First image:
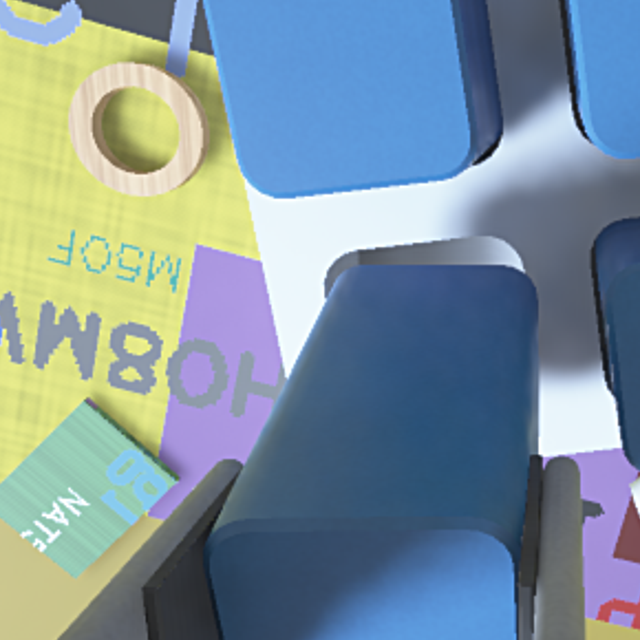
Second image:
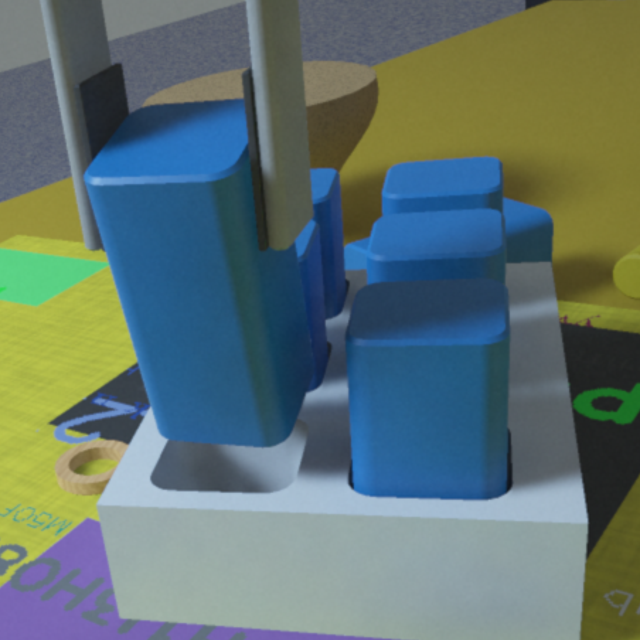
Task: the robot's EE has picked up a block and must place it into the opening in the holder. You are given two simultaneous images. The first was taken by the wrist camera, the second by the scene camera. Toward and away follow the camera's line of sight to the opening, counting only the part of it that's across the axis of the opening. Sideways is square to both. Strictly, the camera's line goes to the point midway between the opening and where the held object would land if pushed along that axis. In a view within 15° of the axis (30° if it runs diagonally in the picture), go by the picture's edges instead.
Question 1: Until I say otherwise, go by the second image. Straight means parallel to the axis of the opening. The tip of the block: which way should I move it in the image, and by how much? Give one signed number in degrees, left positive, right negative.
4.5°

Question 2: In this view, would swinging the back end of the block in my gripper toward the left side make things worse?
Yes

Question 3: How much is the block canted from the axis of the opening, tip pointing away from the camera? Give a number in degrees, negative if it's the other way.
11.2

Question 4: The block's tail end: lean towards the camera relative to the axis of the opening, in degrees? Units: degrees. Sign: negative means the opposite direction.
11.2

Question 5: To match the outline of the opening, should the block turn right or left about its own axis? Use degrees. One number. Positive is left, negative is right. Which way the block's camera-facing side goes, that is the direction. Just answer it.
-6.8

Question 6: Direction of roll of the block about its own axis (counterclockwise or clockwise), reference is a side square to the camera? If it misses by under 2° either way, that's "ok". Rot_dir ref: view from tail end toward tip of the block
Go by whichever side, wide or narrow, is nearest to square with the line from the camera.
Clockwise
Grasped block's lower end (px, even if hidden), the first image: (440, 354)
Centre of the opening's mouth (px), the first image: (433, 340)
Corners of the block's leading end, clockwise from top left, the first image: (336, 267), (531, 267), (535, 432), (355, 433)
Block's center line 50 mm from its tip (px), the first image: (393, 555)
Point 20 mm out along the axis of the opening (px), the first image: (417, 373)
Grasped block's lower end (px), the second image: (237, 400)
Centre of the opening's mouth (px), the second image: (230, 452)
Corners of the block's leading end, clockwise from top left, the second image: (197, 357), (315, 363), (283, 449), (156, 439)
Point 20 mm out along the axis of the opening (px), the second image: (221, 375)
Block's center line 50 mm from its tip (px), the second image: (194, 206)
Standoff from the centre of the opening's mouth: 13 mm
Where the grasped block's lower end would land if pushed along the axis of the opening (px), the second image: (243, 450)
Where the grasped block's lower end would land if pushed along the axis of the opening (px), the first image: (449, 333)
